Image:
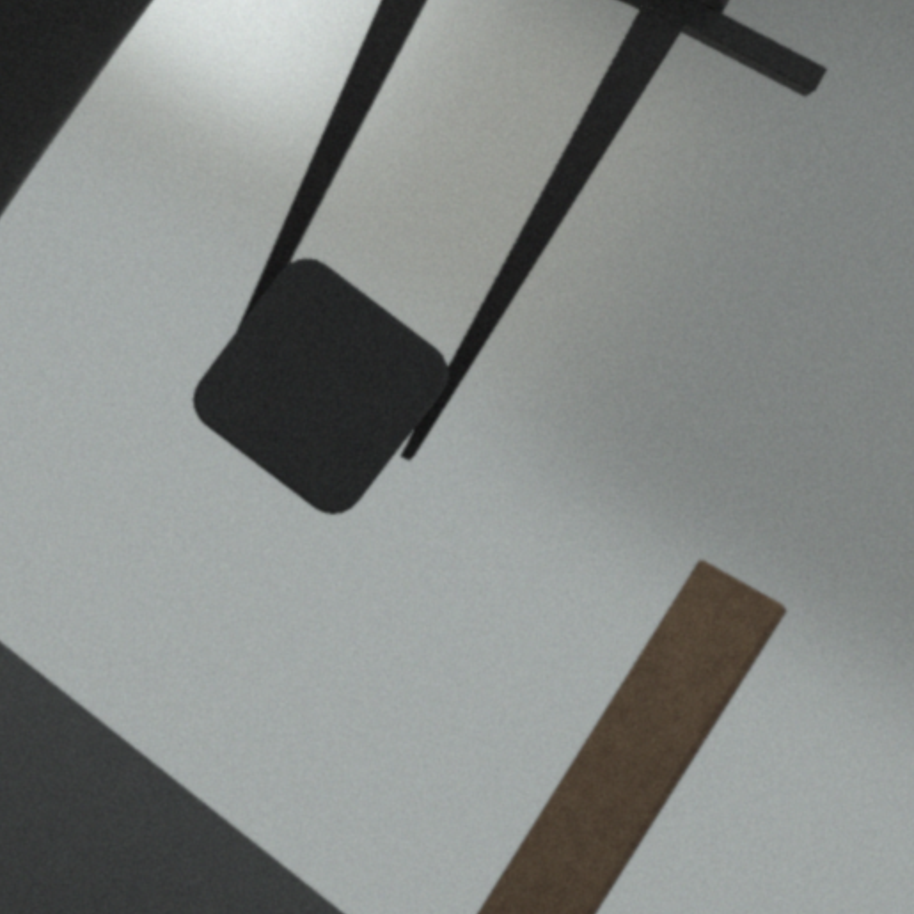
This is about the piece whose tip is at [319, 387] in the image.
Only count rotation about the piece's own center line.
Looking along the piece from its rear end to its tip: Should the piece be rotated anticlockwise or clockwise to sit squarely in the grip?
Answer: clockwise
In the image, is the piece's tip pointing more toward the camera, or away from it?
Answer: toward
